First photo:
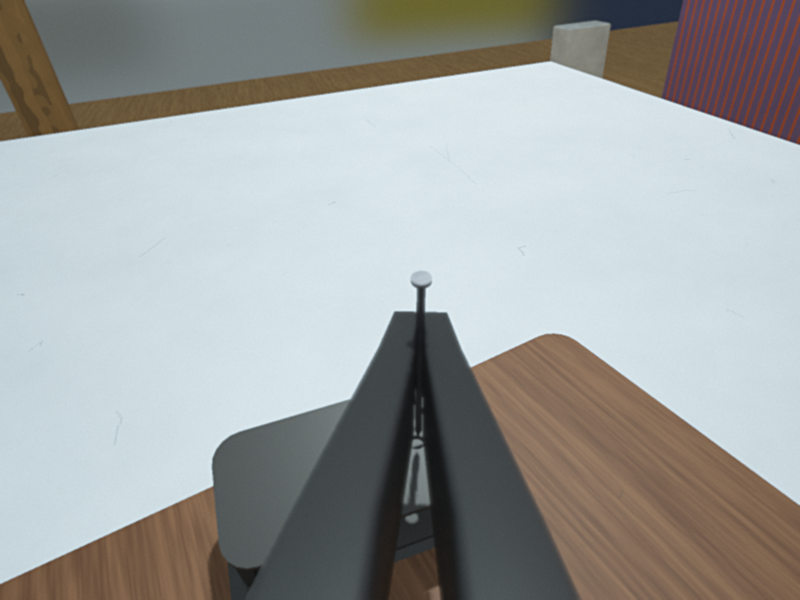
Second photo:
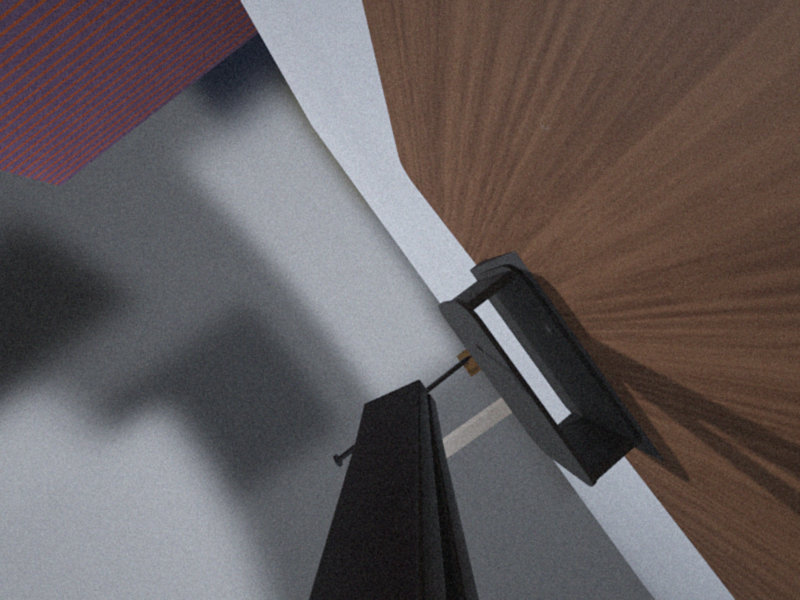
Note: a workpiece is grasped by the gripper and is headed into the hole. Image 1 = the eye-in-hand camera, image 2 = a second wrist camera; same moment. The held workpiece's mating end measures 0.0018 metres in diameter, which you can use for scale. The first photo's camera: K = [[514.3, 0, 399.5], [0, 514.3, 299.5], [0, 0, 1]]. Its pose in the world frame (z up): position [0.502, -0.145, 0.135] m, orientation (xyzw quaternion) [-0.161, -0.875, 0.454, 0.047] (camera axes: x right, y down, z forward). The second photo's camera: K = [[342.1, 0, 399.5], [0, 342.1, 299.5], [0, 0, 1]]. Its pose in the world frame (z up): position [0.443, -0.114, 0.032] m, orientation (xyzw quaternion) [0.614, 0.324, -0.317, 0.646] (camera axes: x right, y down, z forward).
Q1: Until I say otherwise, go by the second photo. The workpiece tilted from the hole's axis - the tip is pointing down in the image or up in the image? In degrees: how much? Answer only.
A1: 0°
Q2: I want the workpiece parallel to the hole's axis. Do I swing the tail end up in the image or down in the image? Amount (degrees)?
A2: 0°
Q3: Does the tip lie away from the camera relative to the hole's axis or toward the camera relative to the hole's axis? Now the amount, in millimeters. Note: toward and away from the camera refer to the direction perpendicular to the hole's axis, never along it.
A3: Toward, 0.6 mm
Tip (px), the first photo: [418, 436]
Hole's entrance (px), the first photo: [416, 442]
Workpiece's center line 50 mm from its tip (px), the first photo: [420, 299]
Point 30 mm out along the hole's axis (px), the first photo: [417, 372]
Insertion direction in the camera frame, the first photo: [0.01, 0.72, 0.70]
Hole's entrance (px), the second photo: [479, 349]
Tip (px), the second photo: [471, 355]
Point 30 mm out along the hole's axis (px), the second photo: [410, 403]
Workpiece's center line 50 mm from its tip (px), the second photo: [351, 449]
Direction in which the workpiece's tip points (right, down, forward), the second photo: [0.80, -0.59, 0.12]
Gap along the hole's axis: 3.7 mm
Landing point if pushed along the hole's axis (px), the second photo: [480, 348]
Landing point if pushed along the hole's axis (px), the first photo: [417, 443]
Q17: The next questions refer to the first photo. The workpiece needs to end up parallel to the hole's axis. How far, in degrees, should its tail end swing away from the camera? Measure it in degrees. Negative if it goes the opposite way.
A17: 0
